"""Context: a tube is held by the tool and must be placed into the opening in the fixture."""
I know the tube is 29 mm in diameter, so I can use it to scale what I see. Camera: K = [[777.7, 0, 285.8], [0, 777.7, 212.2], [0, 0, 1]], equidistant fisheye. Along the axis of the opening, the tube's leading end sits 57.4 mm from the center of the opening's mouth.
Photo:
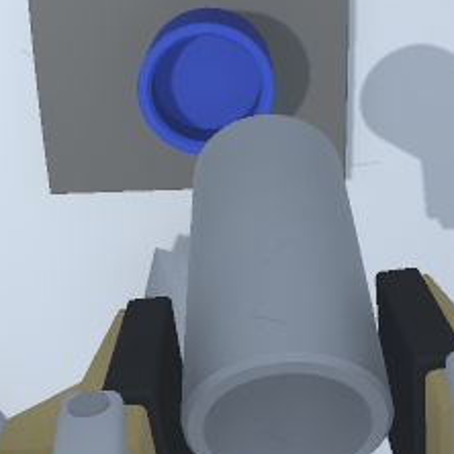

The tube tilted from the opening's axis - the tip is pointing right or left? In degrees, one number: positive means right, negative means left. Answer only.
0

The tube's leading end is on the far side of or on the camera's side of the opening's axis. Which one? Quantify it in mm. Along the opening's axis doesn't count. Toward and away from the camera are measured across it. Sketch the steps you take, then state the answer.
Tip at x=268, y=179, opening at x=206, y=91
Gap along the axis ≈ 57.4 mm
Pushed straight in, it lands at x=259, y=94
Its miss has a component of 3.2 px away from the camera
Scale that way ≈ 3.64 px/mm
Offset = 3.2 / 3.64 = 0.9 mm
Final answer: far side, 0.9 mm

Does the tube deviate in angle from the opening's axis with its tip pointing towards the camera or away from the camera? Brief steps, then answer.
Tip at x=268, y=179
50 mm back along its center line: x=283, y=371
If it were straight, that would be at x=283, y=322
The difference has a component of 52.8 px away from the camera
At about 5.77 px/mm, that's 52.8 / 5.77 = 9.2 mm
Its back end leans asin(9.2 / 50) = 11° that way, so its tip points towards the camera
Final answer: towards
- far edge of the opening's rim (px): x=206, y=143
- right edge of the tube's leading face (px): x=341, y=179
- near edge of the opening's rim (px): x=205, y=36
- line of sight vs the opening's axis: 17 degrees
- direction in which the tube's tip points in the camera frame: [-0.06, -0.59, 0.81]
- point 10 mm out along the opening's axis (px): x=204, y=102
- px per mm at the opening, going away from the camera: 3.6
